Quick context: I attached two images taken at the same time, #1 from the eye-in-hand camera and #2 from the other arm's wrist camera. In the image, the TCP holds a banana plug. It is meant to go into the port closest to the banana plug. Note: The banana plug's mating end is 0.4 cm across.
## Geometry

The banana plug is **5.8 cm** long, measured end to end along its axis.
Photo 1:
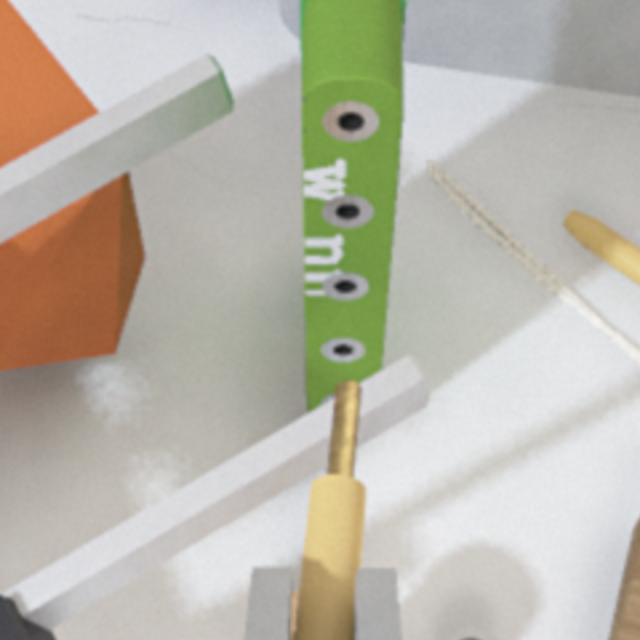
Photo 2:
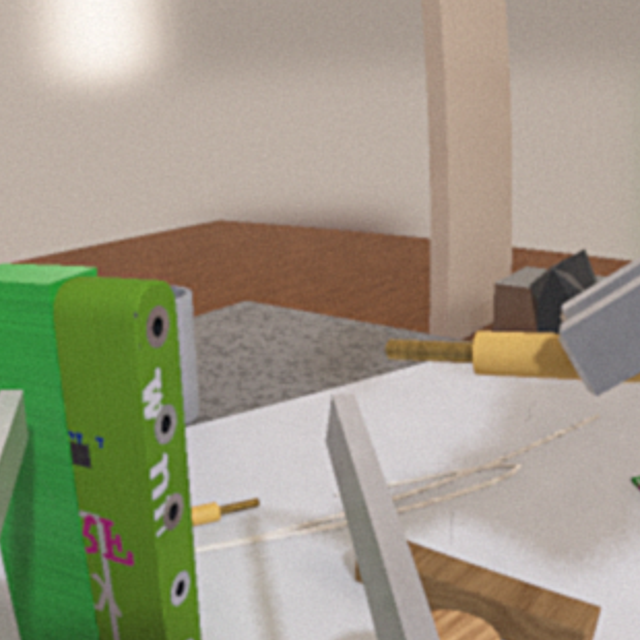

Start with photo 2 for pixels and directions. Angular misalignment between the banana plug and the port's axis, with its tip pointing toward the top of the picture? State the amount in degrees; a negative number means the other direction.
-2
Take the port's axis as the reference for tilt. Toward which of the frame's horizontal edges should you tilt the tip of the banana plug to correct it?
Toward the top edge
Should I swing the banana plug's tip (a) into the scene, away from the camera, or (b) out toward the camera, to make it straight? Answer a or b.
b
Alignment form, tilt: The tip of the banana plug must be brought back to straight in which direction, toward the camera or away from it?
The tip must be brought back 6° toward the camera.
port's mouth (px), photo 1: (350, 121)
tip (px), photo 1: (349, 385)
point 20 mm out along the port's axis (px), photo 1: (350, 213)
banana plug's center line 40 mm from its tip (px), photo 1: (324, 633)
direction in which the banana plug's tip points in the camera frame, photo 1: [0.09, -0.83, 0.55]
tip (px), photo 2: (387, 349)
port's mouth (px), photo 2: (157, 326)
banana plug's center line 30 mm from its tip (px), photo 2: (540, 355)
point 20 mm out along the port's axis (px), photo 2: (237, 334)
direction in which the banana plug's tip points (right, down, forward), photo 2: [-0.81, -0.02, 0.58]
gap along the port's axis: 53 mm
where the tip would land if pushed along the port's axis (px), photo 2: (157, 327)
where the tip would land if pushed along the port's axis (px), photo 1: (349, 122)
